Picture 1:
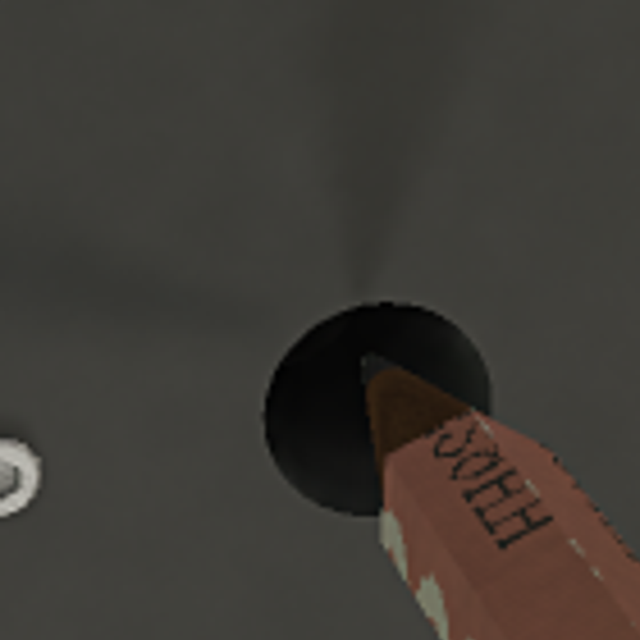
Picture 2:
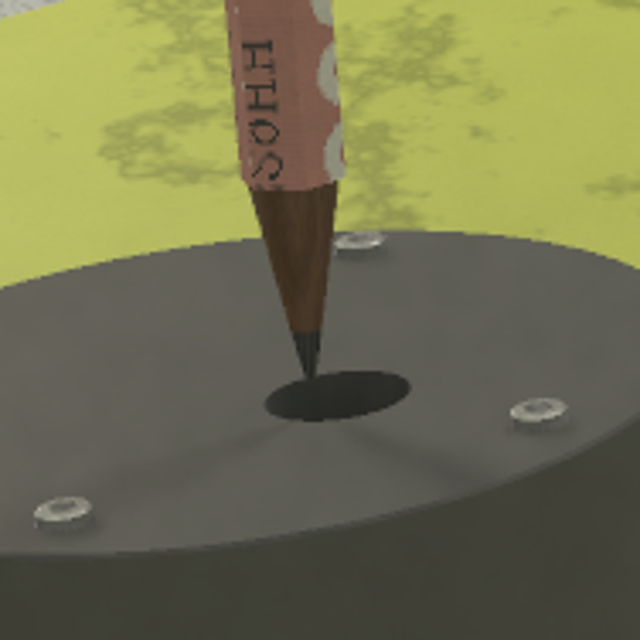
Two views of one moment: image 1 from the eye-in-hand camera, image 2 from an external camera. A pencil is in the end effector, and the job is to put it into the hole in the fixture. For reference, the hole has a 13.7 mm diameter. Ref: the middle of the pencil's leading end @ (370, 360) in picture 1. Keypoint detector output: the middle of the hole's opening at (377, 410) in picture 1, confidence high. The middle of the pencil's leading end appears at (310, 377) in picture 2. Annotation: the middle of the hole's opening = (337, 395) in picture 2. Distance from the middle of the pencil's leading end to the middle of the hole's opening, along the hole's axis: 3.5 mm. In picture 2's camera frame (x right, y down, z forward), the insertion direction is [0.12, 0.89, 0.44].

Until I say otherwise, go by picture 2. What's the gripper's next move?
Tilt the pencil's tail end 3 deg left, pivoting on its leading end. Shift the pencil 2.2 mm right and 4.2 mm away from the camera. Then push it straight in.
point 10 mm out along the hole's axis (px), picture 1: (426, 471)
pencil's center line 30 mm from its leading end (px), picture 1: (535, 596)
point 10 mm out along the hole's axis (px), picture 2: (323, 291)
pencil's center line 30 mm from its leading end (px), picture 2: (282, 50)
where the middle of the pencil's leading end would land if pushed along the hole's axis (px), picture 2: (315, 413)
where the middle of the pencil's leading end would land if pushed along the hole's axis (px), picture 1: (354, 341)
